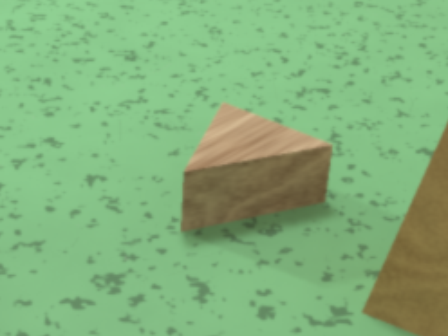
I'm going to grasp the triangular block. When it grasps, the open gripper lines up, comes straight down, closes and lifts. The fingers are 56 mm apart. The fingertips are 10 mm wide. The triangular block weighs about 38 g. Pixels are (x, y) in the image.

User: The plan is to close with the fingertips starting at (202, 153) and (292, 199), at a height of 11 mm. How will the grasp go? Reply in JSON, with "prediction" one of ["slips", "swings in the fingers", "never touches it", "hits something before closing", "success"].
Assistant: {"prediction": "success"}
